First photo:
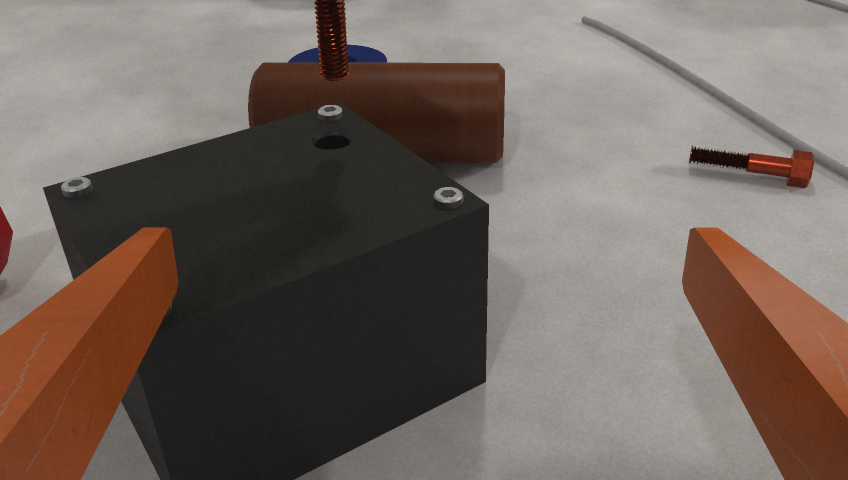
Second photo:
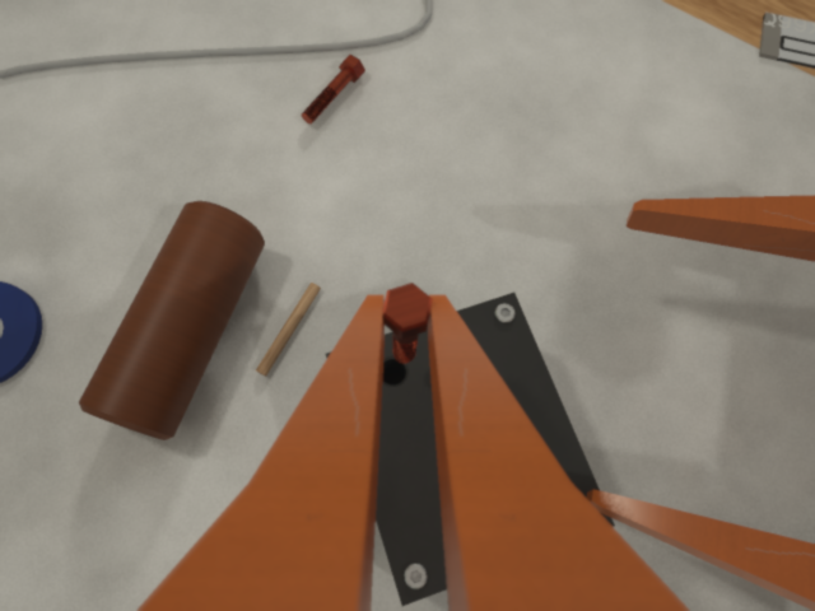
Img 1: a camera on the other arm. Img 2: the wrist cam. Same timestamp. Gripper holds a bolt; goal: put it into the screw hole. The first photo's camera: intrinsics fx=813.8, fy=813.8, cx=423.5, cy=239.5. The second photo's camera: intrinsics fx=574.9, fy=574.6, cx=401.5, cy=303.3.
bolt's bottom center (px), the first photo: (334, 75)
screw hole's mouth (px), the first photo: (332, 140)
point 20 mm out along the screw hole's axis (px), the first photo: (323, 51)
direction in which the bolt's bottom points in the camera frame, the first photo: [0.00, 0.83, 0.56]
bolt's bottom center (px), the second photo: (404, 352)
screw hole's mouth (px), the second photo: (392, 371)
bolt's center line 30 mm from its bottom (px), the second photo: (406, 313)
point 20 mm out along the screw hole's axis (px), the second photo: (391, 354)
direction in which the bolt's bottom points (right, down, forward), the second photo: [-0.01, 0.35, 0.94]
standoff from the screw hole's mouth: 16.0 mm
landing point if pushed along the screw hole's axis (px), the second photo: (404, 366)
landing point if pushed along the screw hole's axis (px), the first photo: (341, 145)
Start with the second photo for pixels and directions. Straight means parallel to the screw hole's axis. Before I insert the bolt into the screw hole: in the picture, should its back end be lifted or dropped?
Dropped
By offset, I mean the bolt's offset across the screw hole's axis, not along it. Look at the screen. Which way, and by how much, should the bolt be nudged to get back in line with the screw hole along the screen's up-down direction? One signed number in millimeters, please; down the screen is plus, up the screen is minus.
+1.4 mm
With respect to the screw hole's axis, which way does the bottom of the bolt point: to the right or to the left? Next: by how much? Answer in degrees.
left, 1 degree
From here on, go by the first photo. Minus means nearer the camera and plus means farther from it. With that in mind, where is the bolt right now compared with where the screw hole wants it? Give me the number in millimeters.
-3.0 mm
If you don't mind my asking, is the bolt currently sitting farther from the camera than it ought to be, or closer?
closer
